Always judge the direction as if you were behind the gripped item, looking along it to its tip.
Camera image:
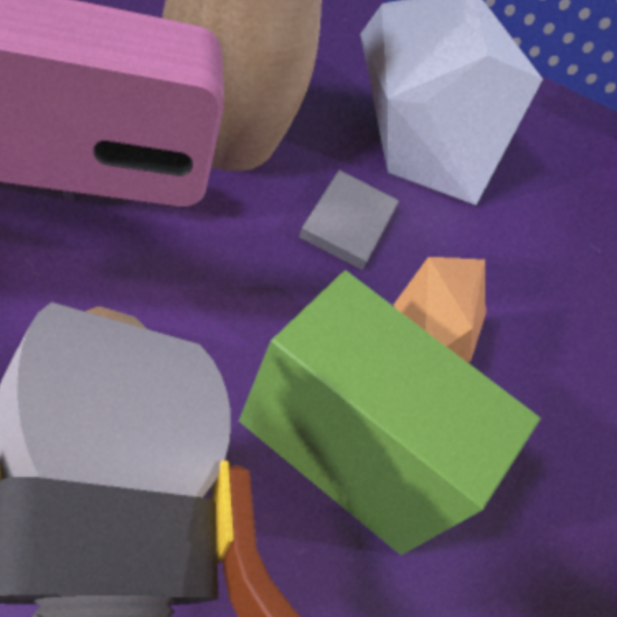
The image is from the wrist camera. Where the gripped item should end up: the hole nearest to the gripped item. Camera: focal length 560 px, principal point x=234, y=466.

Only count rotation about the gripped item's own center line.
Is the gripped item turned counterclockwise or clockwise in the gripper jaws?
clockwise

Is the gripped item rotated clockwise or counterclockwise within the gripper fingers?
clockwise
